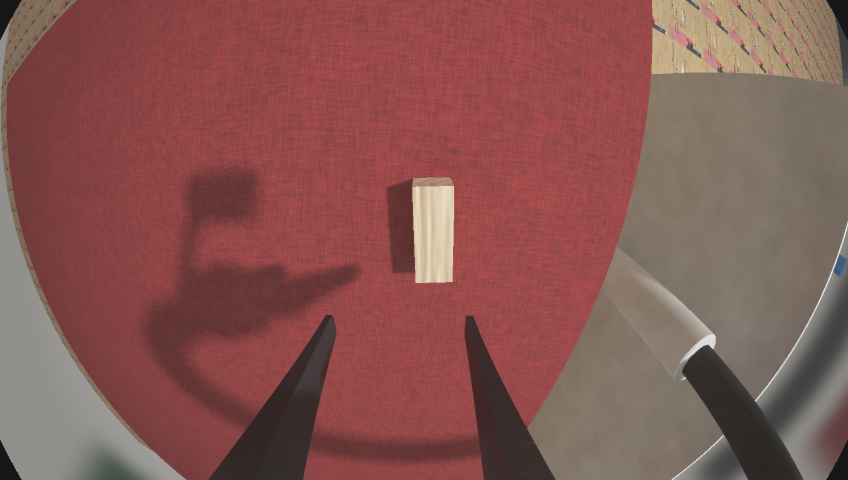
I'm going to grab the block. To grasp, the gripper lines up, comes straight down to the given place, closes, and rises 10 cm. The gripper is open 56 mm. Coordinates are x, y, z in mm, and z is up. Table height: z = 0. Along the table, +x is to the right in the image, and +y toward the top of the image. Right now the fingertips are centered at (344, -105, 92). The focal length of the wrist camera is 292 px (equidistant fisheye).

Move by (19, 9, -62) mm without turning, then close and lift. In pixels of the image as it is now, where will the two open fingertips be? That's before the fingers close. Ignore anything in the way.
(390, 244) and (483, 243)

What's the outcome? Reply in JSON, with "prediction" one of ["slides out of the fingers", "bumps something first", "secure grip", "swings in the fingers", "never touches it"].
{"prediction": "never touches it"}
